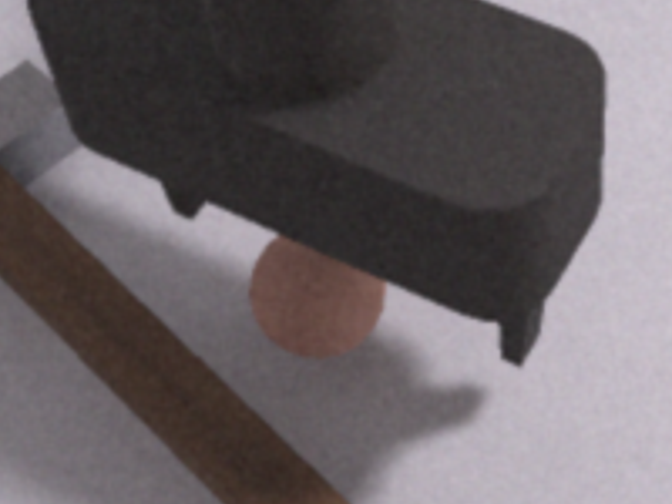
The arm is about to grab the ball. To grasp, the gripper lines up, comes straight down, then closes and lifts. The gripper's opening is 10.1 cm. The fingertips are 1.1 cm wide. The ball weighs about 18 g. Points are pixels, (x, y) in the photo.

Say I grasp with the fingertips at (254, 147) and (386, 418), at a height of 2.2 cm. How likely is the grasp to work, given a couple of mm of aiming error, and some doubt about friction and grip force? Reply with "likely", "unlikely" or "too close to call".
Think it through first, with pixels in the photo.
Way in: clear.
The fingers overlap it by 1.7 cm from their tips.
Width at the pads: 3.7 cm
Once gripped, the pads press on it about 10° from head-on.
Weight: about 18 g
Center of mass: (318, 289), 0.1 cm horizontally from the middle of where it's gripped
The pads can hold that.
Answer: likely
